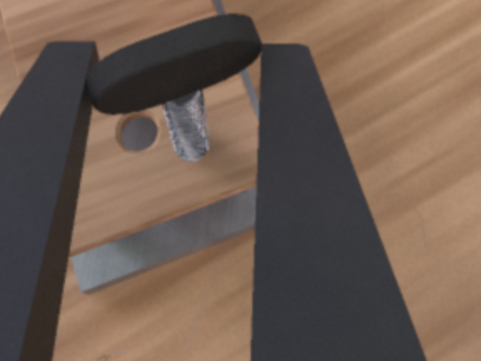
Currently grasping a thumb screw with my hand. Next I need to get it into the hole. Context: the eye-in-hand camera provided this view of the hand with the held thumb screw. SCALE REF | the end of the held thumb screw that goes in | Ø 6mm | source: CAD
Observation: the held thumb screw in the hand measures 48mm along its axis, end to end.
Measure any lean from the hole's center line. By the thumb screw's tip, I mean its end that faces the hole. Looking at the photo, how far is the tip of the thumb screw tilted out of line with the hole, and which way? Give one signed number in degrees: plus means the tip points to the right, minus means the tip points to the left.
-2°
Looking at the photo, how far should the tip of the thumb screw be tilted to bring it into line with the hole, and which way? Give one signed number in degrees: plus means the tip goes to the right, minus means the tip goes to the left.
2°
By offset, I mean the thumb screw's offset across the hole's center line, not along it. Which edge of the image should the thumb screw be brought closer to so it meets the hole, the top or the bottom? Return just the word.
top
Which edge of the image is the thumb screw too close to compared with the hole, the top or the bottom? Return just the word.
bottom
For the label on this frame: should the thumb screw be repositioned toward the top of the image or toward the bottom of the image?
Top
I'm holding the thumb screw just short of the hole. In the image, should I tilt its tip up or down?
Up
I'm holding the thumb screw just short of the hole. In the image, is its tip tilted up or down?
Down
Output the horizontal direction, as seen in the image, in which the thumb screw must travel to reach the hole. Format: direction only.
left
